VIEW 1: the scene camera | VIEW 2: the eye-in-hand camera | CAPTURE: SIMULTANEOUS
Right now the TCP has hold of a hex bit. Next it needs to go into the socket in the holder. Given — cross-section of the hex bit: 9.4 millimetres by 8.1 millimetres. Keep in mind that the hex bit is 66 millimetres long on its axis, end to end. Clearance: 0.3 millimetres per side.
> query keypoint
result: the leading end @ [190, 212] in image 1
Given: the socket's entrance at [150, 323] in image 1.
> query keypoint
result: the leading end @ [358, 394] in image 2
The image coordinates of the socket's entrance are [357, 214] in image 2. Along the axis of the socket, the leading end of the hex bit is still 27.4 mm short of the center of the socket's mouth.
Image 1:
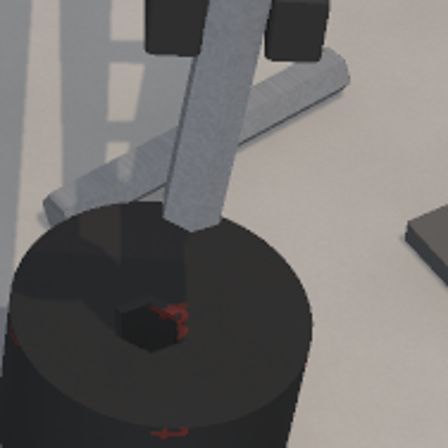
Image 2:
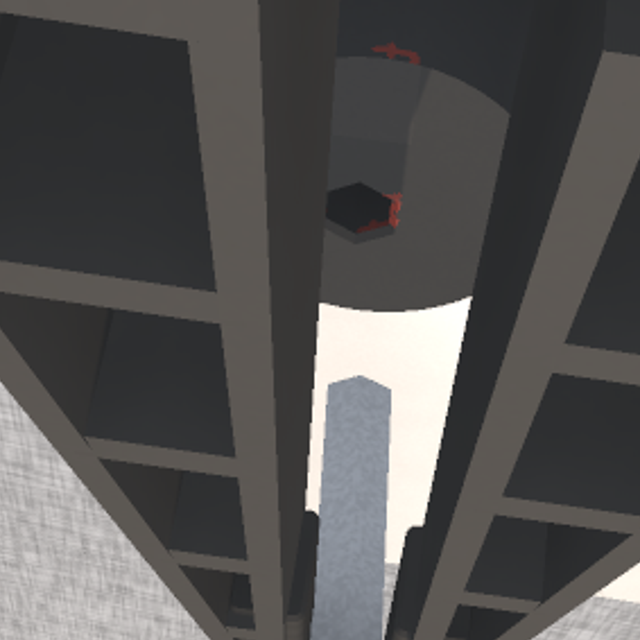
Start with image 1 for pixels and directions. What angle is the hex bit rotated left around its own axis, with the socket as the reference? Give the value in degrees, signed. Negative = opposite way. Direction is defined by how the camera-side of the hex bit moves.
0

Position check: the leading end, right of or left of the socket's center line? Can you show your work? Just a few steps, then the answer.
Leading end at [190, 212], socket at [150, 323]
Gap along the axis ≈ 27.4 mm
Pushed straight in, it lands at [168, 337]
Its miss has a component of 19.9 px right
Scale that way ≈ 6.58 px/mm
Offset = 19.9 / 6.58 = 3.0 mm
Final answer: right

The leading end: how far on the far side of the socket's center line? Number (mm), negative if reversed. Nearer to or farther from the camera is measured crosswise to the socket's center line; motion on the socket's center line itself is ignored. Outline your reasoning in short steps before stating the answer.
Image 1: leading end at [190, 212], socket at [150, 323]
Image 2: leading end at [358, 394], socket at [357, 214]
Let g be the gap along the axis, d the offset away from image 1's camera, and s the offset to the right in image 1
s ≈ 3.0 mm
In image 1 it looks 16.9 mm out along the axis: 0.67 g + 0.74 d = 16.9
In image 2 it looks 22.0 mm out along the axis: 0.74 g - 0.67 d + 0.08 s = 22.0
Solving: g = 27.5 mm, d = -2.1 mm
Final answer: -2.1

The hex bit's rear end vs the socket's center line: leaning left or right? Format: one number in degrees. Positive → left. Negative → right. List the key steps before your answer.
Leading end at [190, 212]
30 mm back along its center line: [225, 54]
If it were straight, that would be at [217, 60]
The difference has a component of 7.4 px right
At about 7.34 px/mm, that's 7.4 / 7.34 = 1.0 mm
Its rear end leans asin(1.0 / 30) = 2° that way, so its leading end points left
Final answer: -2

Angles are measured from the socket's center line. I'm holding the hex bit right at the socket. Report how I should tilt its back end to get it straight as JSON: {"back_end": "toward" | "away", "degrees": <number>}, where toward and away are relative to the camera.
{"back_end": "toward", "degrees": 3}

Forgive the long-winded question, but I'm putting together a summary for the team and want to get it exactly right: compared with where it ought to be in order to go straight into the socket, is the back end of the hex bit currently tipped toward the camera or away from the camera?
Away
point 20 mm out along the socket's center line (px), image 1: [165, 234]
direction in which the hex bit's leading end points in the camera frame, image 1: [-0.12, 0.74, 0.66]
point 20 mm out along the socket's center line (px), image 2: [344, 333]
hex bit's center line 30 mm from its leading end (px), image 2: [347, 599]
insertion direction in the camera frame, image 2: [0.08, -0.90, 0.43]
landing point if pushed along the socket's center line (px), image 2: [376, 229]

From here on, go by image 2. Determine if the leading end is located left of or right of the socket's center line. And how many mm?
right, 2.7 mm

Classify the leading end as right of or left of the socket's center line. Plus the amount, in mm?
right, 2.7 mm
